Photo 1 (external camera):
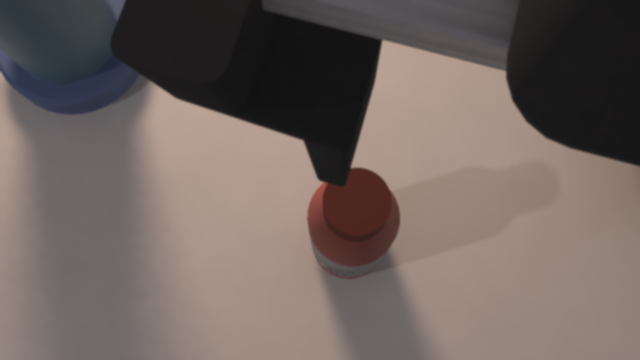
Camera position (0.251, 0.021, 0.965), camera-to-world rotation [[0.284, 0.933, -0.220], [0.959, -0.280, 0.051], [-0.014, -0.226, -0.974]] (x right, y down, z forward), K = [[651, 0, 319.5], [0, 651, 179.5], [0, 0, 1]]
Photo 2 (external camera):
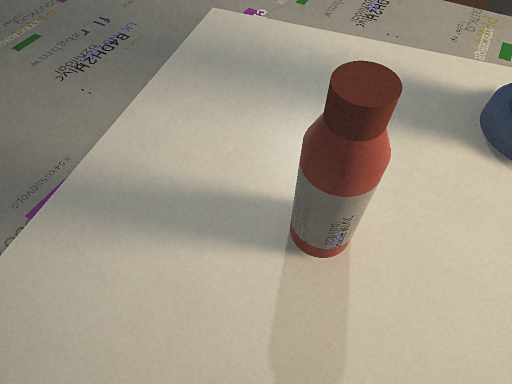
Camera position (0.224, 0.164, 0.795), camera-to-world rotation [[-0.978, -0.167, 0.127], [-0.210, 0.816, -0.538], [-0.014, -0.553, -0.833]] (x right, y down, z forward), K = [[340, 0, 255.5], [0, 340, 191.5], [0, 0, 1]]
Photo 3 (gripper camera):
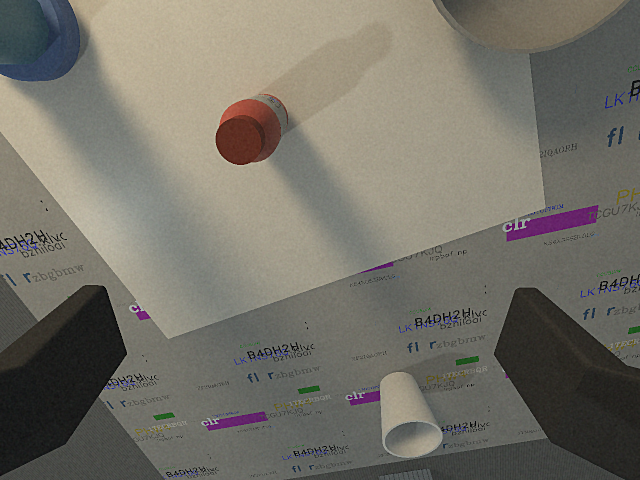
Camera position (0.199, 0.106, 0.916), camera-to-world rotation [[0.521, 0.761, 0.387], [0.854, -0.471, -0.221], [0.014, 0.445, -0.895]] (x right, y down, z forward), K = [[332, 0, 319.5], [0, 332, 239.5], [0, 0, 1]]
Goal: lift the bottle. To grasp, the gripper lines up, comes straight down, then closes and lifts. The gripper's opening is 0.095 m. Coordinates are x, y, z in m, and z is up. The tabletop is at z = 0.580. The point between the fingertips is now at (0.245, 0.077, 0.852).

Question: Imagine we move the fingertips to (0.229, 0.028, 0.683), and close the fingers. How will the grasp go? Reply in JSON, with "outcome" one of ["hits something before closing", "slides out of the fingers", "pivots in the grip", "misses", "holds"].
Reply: {"outcome": "misses"}
